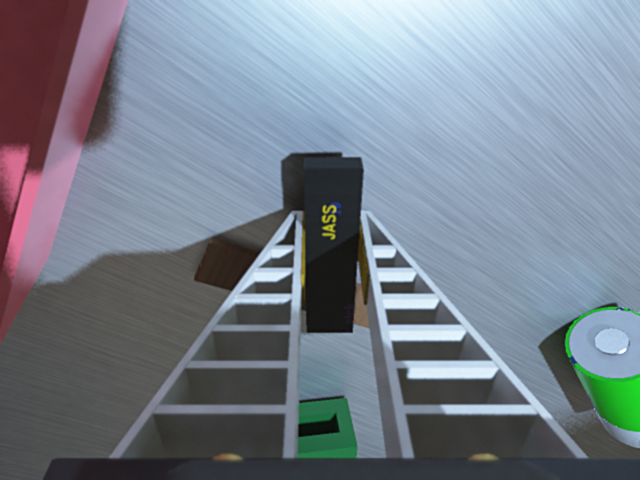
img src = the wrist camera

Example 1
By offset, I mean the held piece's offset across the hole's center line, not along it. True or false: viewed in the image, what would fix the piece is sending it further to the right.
False
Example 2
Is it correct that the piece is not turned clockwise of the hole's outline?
No
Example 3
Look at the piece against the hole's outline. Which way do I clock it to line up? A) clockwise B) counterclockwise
B
